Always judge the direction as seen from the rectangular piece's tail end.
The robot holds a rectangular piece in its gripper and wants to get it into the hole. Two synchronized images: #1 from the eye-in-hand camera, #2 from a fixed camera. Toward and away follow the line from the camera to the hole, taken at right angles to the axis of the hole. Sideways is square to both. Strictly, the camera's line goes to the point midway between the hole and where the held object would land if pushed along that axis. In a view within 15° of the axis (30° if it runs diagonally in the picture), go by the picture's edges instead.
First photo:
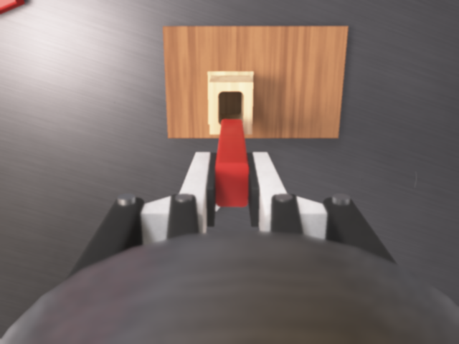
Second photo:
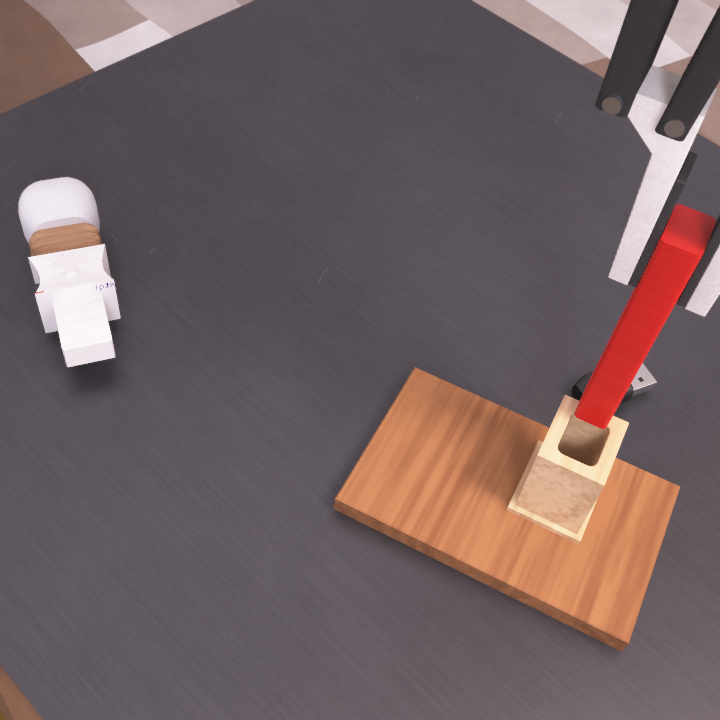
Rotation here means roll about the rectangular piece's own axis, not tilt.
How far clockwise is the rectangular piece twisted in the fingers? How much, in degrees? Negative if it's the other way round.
0
